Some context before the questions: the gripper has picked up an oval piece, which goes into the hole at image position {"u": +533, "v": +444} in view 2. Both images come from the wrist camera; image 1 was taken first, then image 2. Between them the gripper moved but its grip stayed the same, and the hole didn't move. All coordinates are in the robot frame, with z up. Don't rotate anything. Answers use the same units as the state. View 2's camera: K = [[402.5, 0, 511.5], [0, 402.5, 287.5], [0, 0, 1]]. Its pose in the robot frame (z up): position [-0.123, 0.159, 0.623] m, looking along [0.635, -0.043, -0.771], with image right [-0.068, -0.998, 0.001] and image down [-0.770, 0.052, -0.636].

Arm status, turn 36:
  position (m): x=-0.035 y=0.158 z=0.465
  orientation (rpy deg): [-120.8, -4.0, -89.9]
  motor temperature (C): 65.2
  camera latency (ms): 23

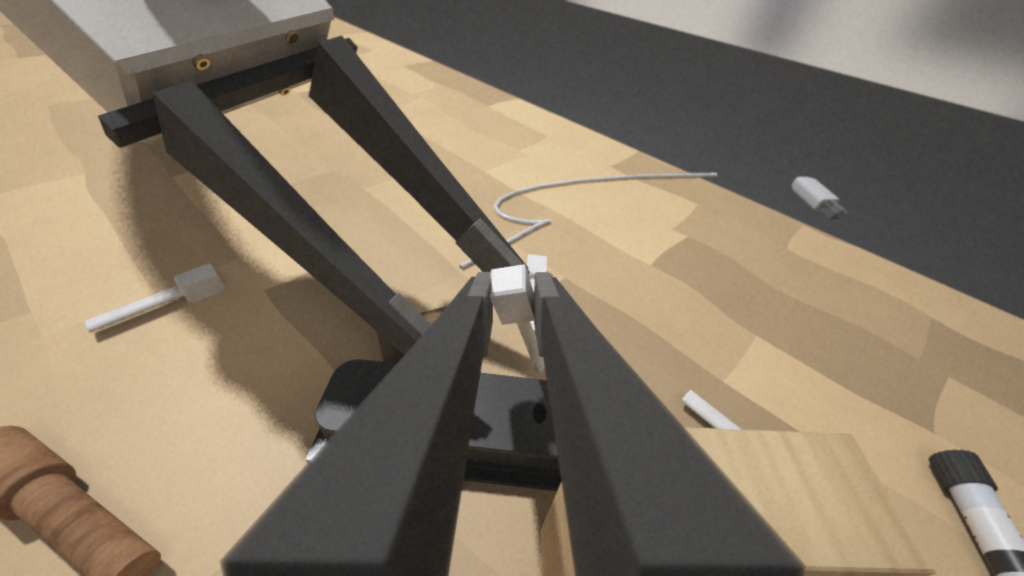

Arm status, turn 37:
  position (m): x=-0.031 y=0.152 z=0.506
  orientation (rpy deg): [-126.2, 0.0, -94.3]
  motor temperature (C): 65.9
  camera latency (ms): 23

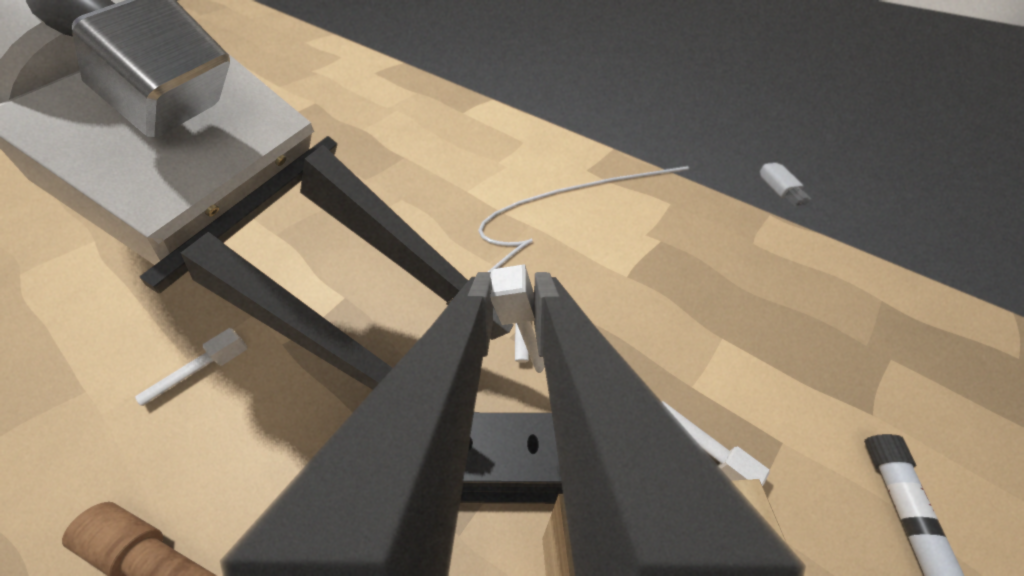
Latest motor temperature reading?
65.9 C

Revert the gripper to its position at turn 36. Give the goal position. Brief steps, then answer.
Now at x=-0.031 y=0.152 z=0.506
Move by x=-0.004 y=0.006 z=-0.041
x: -0.031 - 0.004 = -0.035
y: 0.152 + 0.006 = 0.158
z: 0.506 - 0.041 = 0.465
Answer: x=-0.035 y=0.158 z=0.465
